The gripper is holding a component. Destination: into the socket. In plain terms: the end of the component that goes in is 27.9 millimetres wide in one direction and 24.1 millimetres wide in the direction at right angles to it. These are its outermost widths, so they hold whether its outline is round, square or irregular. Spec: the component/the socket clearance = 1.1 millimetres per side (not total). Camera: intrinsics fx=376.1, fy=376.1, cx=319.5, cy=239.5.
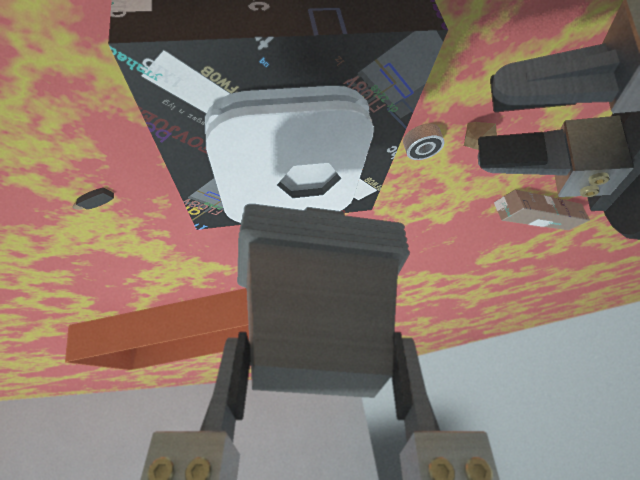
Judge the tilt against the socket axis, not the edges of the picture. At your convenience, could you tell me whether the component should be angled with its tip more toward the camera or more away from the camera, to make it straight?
Toward

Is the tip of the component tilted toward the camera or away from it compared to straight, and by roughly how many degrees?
Away from the camera, 18°

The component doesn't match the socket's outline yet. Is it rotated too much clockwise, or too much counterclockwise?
It's rotated too much clockwise.

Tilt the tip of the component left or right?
Left

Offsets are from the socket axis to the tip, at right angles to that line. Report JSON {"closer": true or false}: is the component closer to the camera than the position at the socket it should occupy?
{"closer": true}
